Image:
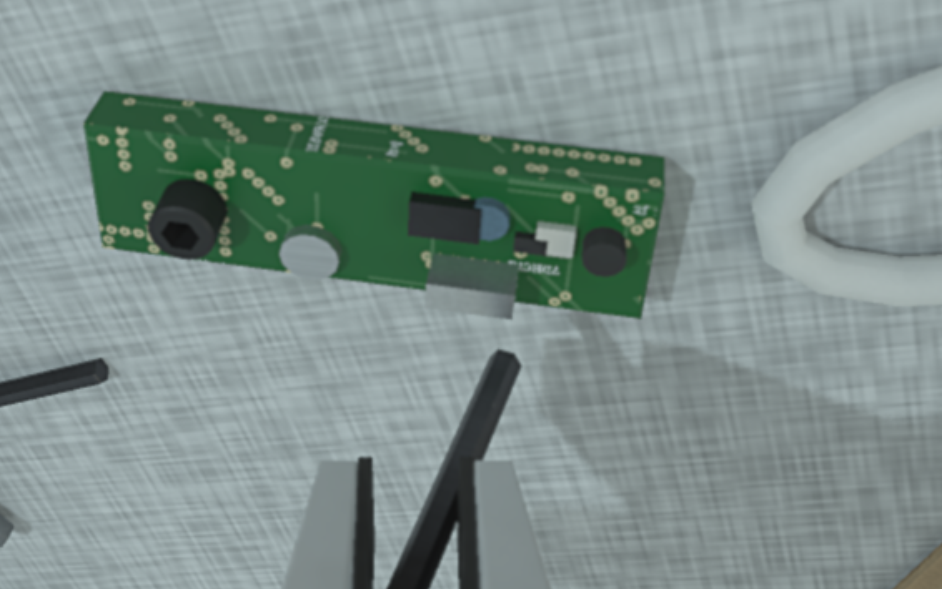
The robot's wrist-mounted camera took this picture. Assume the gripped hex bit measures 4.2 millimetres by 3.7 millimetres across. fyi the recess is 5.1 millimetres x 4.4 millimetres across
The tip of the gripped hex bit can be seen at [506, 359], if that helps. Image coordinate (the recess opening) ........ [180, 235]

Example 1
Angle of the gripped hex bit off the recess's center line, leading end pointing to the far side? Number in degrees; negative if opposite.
-3
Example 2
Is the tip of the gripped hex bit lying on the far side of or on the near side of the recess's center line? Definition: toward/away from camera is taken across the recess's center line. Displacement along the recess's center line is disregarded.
Far side
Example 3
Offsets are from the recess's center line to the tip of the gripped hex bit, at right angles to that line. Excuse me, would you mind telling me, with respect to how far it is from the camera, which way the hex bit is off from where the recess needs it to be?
Too far from the camera
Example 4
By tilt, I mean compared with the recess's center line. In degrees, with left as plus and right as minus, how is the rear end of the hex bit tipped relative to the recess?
+12°
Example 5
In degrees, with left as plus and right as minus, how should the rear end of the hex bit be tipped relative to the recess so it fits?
-12°
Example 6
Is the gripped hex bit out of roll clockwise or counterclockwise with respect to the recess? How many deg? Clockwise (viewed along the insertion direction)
Counterclockwise, 2 degrees
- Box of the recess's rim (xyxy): [161, 221, 199, 250]
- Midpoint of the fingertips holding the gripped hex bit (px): [416, 497]
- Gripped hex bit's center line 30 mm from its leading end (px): [420, 558]
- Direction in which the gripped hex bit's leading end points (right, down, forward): [0.36, -0.53, 0.77]
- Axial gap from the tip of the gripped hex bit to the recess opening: 3 mm
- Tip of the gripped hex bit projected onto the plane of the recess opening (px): [508, 342]
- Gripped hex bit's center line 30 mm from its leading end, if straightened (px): [479, 571]
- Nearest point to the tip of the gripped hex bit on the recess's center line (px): [172, 252]
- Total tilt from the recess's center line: 12 degrees
